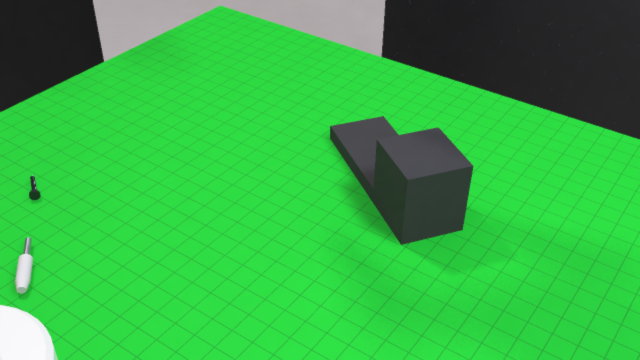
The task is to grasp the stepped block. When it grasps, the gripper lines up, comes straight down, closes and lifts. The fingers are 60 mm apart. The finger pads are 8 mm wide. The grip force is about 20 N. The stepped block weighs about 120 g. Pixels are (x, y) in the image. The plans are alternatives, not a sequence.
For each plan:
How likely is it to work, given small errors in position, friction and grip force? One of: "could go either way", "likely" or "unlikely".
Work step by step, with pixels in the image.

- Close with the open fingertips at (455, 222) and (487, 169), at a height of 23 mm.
Way in: clear.
The fingers overlap it by 27 mm from their tips.
They meet a corner or a slope.
That's too steep for friction to hold.
Answer: unlikely

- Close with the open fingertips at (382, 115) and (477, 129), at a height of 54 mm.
Way in: clear.
Between the pads: nothing. They close 4 mm short of it.
Answer: unlikely

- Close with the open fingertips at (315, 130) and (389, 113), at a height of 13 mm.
Way in: clear.
Between the pads: nothing. They close 2 mm short of it.
Answer: unlikely

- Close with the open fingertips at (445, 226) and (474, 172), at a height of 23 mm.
Way in: clear.
The fingers overlap it by 27 mm from their tips.
They meet a corner or a slope.
That's too steep for friction to hold.
Answer: unlikely

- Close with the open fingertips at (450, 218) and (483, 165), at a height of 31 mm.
Way in: clear.
The fingers overlap it by 19 mm from their tips.
They meet a corner or a slope.
That's too steep for friction to hold.
Answer: unlikely
